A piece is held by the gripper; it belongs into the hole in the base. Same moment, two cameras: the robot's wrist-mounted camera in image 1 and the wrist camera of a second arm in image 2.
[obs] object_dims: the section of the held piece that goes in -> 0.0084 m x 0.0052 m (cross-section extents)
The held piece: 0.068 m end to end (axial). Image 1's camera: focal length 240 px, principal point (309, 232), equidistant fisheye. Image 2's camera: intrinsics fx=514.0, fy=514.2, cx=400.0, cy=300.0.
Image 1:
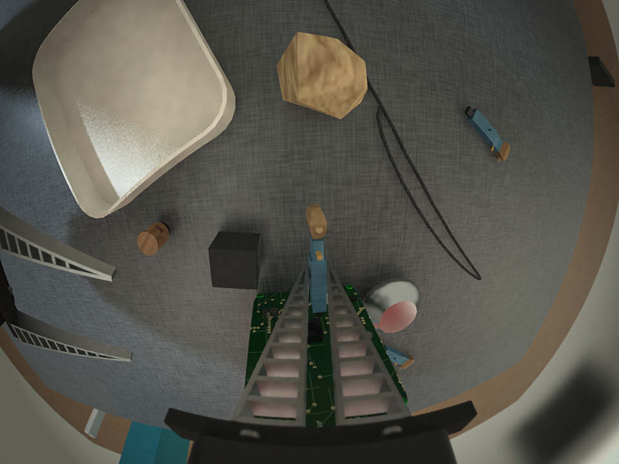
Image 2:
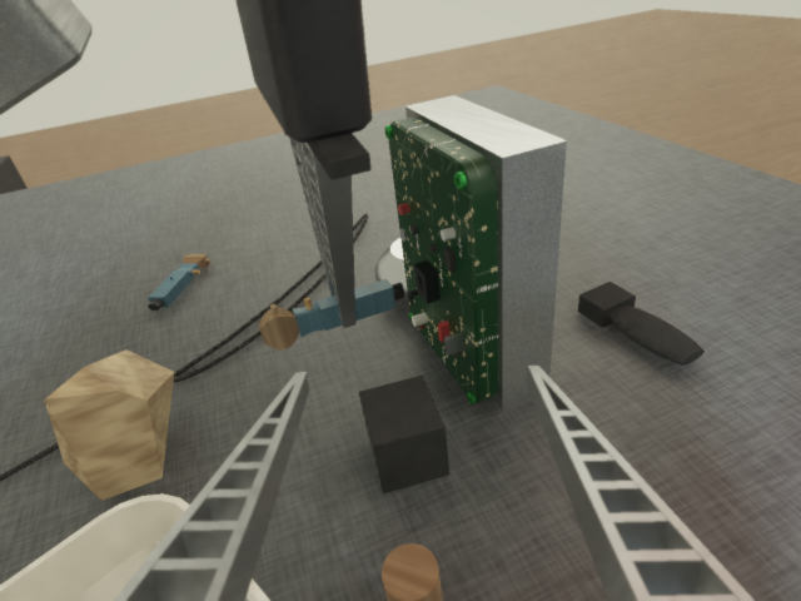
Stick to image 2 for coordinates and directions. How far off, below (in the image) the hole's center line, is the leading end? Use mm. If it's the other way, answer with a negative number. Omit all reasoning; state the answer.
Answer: 0

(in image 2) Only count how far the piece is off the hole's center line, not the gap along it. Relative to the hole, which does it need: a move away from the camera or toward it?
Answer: toward

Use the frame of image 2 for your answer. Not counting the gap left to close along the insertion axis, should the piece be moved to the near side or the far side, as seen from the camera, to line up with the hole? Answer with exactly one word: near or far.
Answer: near

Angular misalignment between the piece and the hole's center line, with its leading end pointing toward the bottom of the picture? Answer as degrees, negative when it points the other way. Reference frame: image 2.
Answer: 0

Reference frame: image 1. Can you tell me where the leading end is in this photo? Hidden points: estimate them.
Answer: (318, 313)

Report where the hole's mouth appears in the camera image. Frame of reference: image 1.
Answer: (311, 326)

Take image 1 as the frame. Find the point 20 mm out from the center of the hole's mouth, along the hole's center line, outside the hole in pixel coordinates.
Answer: (310, 302)

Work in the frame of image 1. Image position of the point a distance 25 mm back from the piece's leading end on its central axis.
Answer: (317, 279)

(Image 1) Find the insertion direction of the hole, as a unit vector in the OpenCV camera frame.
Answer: [0.04, 0.93, 0.36]

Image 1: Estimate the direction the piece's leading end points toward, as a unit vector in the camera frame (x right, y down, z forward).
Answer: [0.04, 0.93, 0.36]

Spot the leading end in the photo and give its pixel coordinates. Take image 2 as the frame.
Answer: (402, 289)

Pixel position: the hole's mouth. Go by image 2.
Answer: (420, 283)

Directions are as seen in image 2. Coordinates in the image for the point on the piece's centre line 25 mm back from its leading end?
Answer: (352, 305)

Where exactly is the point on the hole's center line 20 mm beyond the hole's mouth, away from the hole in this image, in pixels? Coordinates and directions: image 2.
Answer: (380, 296)

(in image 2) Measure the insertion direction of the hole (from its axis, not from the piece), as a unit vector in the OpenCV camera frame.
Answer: [0.92, -0.30, 0.24]

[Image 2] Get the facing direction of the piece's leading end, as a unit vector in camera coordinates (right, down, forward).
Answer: [0.92, -0.30, 0.24]

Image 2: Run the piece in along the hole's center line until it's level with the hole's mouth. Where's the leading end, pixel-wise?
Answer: (417, 285)

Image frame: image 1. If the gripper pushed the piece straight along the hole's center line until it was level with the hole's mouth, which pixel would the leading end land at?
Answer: (318, 321)
